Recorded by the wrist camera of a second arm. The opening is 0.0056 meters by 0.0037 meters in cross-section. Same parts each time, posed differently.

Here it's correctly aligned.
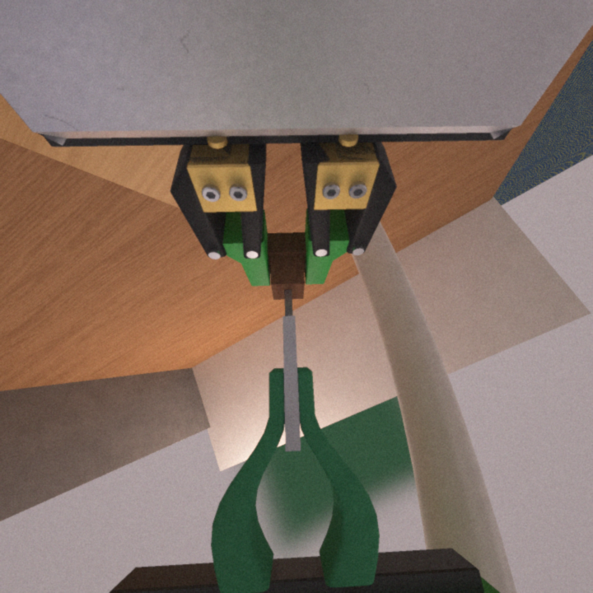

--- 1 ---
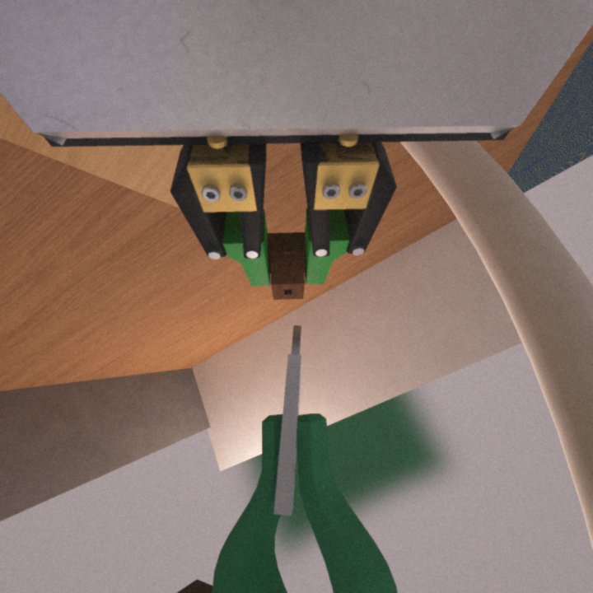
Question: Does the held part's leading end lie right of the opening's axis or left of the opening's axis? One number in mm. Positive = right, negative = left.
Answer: +3.7
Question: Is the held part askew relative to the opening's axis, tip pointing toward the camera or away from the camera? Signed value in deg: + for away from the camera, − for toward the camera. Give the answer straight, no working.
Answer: +5

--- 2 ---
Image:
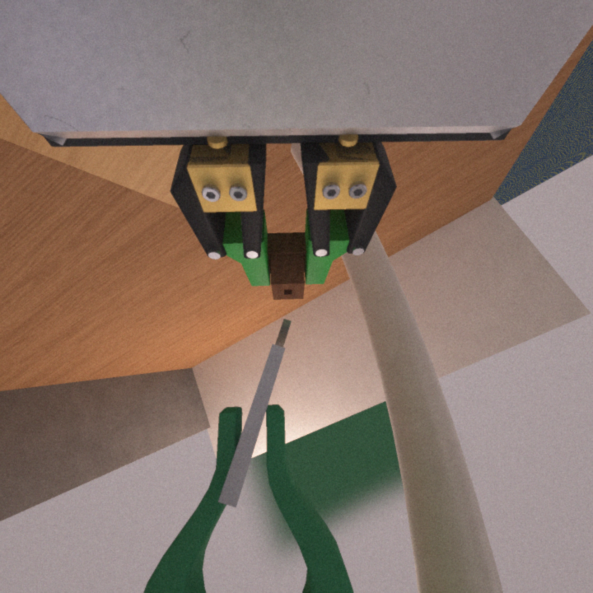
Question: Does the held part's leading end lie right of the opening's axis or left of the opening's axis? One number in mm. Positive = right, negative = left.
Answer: -0.9
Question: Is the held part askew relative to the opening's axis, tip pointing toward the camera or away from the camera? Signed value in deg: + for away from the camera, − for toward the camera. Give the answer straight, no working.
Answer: +11

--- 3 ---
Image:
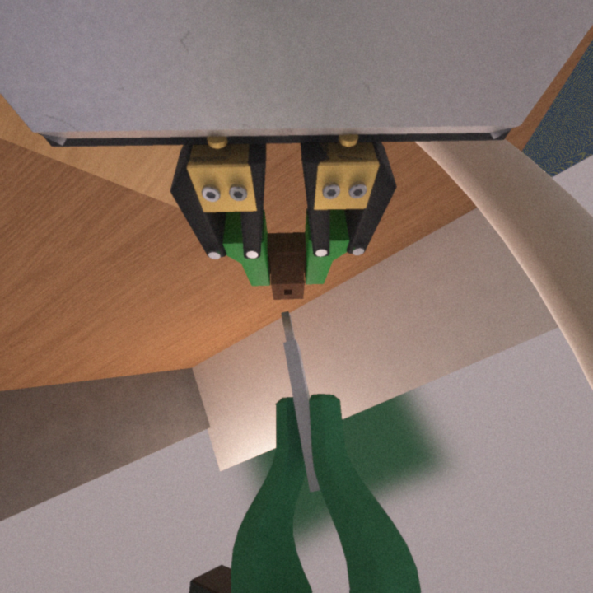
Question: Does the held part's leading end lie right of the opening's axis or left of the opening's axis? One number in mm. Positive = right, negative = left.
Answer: -1.4
